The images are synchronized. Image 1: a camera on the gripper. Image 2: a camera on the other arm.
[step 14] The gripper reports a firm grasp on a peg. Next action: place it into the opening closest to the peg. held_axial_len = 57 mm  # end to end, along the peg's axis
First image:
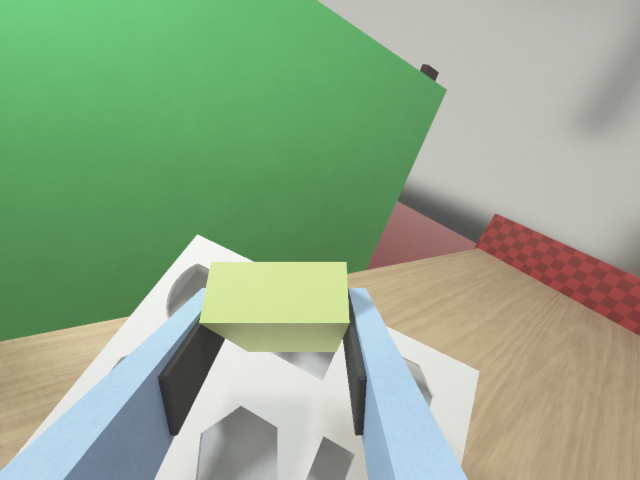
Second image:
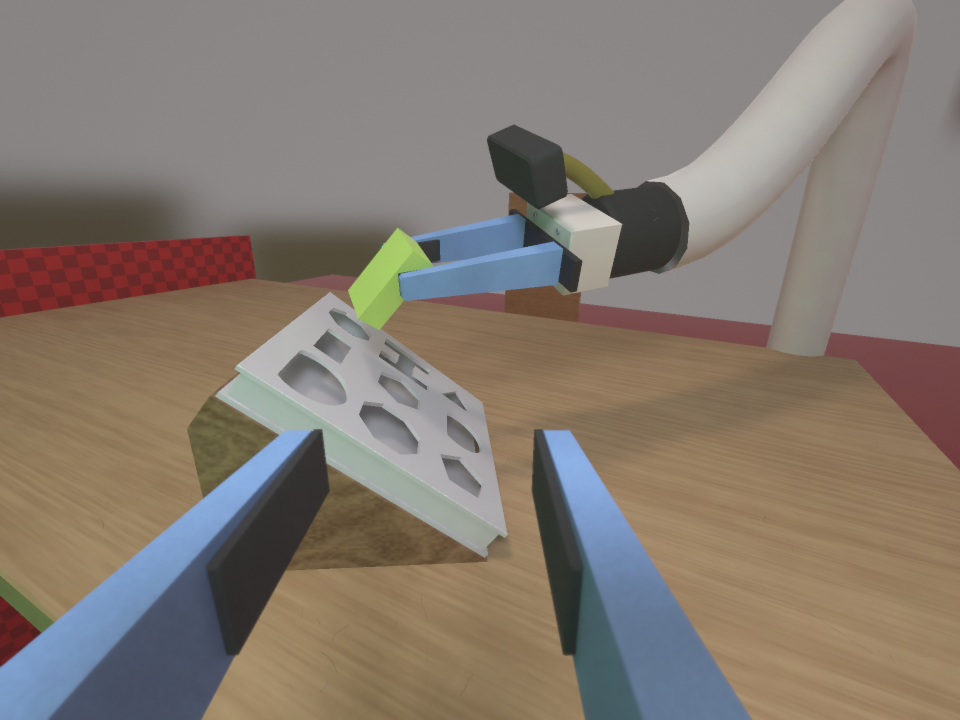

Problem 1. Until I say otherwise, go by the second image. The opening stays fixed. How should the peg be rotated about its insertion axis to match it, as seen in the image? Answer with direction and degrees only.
clockwise 26 degrees

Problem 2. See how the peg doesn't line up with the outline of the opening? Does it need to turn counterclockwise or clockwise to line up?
clockwise

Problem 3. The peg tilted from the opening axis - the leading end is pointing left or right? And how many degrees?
left, 2°

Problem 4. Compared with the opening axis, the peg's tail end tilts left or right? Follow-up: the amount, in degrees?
right, 2°

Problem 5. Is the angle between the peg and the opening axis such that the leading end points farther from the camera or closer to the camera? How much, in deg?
farther, 1°

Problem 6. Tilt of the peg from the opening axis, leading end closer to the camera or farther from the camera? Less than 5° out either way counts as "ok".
ok

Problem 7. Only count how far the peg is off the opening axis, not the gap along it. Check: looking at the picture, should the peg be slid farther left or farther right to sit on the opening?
Farther left

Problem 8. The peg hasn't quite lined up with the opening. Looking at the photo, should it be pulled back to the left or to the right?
It should be pulled back to the left.

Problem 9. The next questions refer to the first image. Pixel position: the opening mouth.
[296, 342]

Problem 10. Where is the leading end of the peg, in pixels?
[292, 331]

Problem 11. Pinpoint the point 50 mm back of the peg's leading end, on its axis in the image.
[279, 298]

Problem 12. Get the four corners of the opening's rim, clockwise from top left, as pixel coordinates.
[272, 308], [339, 342], [323, 381], [252, 342]

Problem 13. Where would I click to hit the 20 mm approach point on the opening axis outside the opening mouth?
[295, 335]

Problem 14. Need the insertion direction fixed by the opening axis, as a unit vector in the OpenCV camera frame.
[-0.04, 0.48, 0.87]

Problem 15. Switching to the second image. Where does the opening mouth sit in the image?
[334, 345]

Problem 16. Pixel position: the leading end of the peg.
[363, 309]

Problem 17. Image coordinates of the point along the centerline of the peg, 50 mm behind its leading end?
[407, 254]

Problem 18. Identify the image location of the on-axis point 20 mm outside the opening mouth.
[350, 323]

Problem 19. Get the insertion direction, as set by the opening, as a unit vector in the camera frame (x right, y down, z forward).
[-0.64, 0.74, 0.22]

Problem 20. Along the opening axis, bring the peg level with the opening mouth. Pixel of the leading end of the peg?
[335, 346]

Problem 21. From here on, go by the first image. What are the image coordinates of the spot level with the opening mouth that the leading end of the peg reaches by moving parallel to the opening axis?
[295, 344]

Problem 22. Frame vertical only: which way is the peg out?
Toward the bottom
